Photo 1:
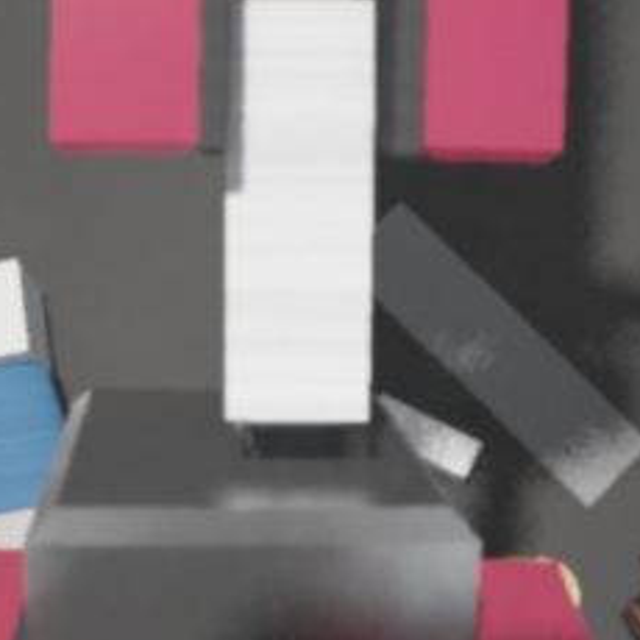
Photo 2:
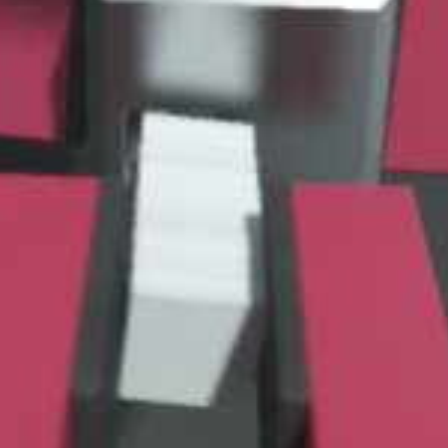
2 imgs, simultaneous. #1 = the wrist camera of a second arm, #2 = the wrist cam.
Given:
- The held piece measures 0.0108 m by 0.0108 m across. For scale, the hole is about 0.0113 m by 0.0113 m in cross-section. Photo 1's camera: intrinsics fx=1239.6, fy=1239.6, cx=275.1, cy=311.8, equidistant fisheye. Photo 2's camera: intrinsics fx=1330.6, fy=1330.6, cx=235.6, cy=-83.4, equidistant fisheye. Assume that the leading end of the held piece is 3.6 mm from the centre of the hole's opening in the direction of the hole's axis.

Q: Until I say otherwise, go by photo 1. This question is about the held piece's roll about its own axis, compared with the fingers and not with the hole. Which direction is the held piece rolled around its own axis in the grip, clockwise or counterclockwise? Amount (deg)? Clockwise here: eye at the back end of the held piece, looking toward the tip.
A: 6° clockwise
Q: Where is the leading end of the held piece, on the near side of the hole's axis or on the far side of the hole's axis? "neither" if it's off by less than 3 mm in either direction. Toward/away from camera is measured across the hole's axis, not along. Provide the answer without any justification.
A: neither
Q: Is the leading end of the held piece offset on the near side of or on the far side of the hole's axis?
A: Near side
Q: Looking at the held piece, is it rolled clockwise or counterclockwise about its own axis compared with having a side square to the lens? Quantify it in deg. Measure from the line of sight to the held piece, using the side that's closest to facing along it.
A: 1° clockwise
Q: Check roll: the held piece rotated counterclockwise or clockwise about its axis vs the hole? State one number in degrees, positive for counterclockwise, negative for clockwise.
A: -6
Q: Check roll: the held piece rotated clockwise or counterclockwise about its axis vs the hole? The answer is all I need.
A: Clockwise
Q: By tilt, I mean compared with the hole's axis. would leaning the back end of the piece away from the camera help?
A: yes
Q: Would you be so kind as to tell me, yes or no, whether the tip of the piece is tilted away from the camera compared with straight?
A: Yes
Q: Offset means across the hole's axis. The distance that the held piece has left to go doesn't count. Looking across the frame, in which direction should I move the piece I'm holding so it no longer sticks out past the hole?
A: To the right.
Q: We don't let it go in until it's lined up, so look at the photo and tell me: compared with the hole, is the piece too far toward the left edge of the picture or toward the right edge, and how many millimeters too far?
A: Toward the left edge, 1.1 mm
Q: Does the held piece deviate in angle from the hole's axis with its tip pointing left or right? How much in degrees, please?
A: 1° right
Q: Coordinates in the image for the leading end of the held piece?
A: (297, 402)
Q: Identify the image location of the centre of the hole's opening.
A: (310, 440)
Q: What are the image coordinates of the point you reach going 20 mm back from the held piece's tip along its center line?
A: (299, 154)
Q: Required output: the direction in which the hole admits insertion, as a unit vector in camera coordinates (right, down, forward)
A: [-0.02, 0.99, 0.16]
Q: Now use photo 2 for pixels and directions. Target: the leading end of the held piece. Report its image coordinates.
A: (191, 166)
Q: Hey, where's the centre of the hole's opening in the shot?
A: (179, 160)
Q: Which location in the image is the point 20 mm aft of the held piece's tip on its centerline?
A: (191, 273)
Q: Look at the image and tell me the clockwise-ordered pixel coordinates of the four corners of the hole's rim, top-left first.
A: (125, 111), (235, 114), (231, 208), (125, 204)
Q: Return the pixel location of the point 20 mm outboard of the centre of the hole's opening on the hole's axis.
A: (174, 268)
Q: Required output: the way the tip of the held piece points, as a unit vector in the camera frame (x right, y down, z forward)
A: [-0.03, -0.31, 0.95]
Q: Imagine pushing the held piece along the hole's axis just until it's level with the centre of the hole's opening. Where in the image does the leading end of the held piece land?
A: (192, 149)
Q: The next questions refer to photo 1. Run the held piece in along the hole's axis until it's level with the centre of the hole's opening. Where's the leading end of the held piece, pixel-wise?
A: (296, 444)
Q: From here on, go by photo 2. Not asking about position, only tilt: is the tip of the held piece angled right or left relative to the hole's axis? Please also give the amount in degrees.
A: 1° left
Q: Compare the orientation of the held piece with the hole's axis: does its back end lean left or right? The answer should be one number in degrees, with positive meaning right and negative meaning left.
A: 1
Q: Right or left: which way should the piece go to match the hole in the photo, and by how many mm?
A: Left, 1.3 mm
